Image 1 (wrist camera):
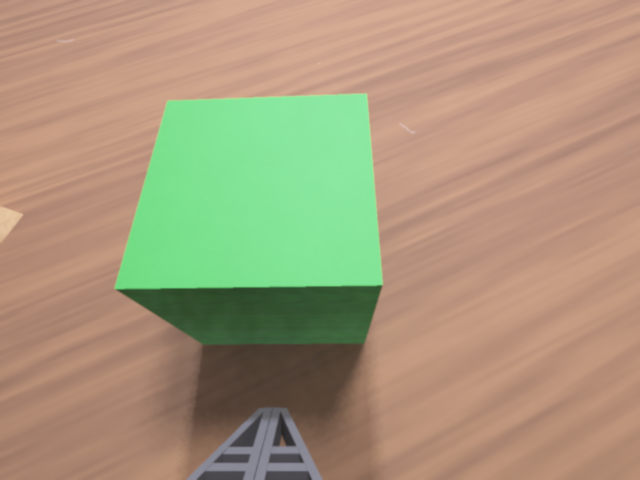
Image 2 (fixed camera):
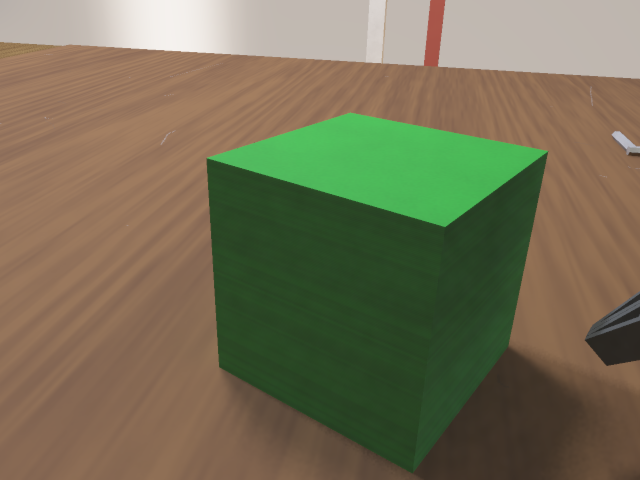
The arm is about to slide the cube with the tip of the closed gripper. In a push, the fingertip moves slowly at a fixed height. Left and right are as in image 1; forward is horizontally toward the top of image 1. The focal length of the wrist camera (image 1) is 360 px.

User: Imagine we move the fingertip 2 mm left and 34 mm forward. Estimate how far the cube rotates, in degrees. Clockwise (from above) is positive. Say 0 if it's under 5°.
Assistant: 0

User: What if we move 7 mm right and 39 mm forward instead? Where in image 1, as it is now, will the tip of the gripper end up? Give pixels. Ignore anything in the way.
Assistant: [303, 282]

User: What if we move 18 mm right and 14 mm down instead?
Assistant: [341, 420]

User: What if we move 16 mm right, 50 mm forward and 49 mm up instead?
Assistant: [325, 151]

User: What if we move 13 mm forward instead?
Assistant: [276, 369]

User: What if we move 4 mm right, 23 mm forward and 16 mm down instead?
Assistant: [297, 345]
